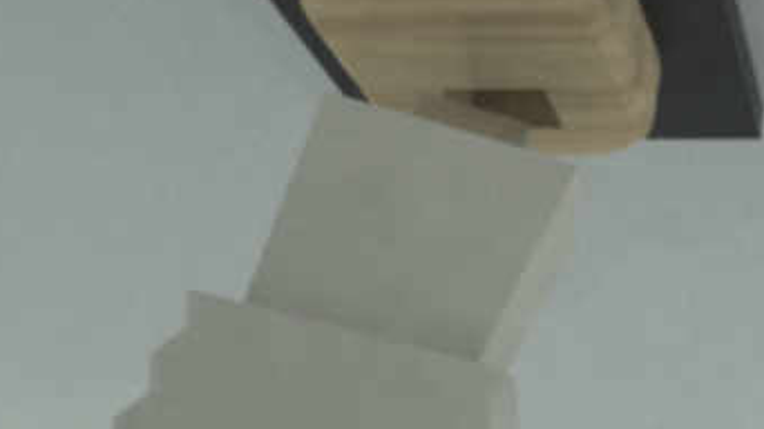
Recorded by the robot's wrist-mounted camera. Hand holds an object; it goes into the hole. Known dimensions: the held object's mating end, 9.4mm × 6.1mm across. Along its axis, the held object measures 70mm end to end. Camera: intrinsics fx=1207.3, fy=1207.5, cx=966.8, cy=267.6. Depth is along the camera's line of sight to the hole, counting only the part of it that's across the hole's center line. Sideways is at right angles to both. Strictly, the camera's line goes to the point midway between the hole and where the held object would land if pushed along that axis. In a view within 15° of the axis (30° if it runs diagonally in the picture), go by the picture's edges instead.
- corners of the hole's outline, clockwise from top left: (440, 90), (543, 90), (563, 128), (465, 128)

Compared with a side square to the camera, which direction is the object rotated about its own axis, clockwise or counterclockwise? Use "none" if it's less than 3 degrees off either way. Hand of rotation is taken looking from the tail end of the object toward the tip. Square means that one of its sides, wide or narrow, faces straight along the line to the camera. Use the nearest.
counterclockwise
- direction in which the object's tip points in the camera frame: [0.14, -0.84, 0.53]

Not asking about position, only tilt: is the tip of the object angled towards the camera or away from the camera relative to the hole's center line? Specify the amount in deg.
0 degrees
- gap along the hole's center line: 5 mm
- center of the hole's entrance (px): (503, 110)

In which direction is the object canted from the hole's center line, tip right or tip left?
right

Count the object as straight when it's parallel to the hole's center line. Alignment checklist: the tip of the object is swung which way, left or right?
right

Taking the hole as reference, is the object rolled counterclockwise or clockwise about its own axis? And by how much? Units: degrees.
clockwise, 17 degrees

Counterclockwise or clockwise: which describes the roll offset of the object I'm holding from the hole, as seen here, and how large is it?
Clockwise, 17°.
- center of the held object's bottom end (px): (479, 127)

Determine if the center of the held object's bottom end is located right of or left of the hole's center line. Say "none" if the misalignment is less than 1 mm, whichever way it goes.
left

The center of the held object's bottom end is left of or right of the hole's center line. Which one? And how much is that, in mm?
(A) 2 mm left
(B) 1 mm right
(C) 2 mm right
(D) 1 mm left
A
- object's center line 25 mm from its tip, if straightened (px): (422, 382)
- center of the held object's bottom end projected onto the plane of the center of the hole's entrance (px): (489, 84)

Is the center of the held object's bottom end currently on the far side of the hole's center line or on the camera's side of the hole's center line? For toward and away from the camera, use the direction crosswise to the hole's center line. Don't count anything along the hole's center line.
camera's side

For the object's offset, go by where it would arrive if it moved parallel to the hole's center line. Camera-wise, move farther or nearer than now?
Farther
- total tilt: 9 degrees
